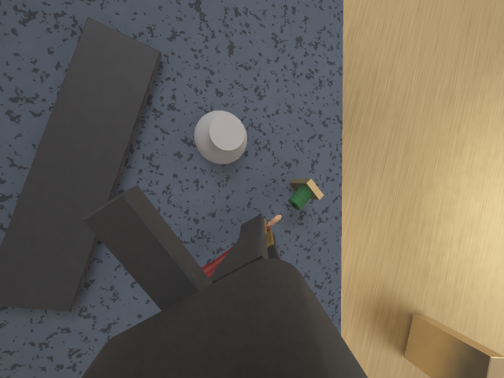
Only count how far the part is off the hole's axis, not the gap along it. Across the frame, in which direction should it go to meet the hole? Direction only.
right

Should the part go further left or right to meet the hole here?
right

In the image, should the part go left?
No

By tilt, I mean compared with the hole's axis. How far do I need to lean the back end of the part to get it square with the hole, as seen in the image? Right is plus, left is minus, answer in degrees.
9.2°
